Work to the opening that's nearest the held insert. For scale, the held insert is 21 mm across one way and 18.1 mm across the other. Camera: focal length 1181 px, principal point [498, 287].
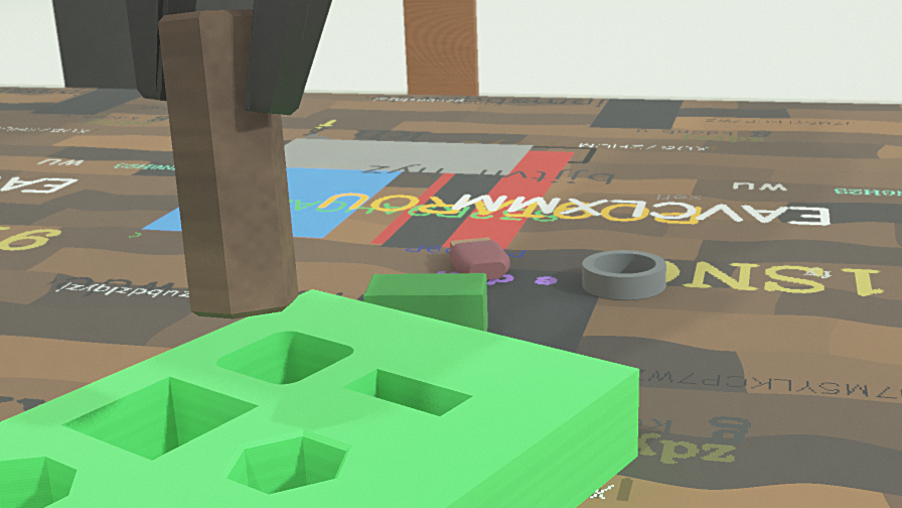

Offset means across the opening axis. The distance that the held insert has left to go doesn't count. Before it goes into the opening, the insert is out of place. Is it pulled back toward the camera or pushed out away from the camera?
Pushed out

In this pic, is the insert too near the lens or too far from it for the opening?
Too far

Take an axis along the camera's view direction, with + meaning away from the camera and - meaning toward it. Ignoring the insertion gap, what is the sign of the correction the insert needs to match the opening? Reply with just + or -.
-

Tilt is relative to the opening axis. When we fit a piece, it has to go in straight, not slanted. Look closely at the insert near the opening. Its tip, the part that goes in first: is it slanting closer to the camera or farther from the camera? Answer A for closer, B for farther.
A

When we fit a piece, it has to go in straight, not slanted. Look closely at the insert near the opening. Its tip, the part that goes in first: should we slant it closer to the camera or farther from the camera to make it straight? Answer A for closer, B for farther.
B

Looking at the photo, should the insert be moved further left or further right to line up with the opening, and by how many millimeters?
Further right, 4.8 mm
